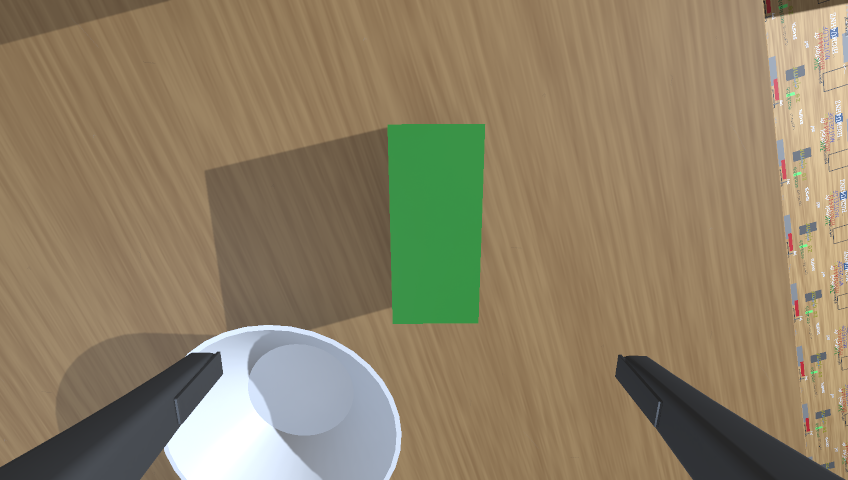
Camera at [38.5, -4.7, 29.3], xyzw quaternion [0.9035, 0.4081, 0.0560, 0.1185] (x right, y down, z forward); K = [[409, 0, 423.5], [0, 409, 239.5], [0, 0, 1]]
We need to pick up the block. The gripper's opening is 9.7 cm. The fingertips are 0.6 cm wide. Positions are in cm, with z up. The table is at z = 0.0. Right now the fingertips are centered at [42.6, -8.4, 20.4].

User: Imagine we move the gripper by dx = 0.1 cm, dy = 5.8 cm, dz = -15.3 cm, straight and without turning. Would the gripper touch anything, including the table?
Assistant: Yes

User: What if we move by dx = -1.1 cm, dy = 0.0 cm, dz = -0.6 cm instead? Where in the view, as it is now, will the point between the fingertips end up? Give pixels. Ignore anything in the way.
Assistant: [392, 323]

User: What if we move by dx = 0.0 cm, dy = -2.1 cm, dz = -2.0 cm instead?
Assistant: [369, 367]
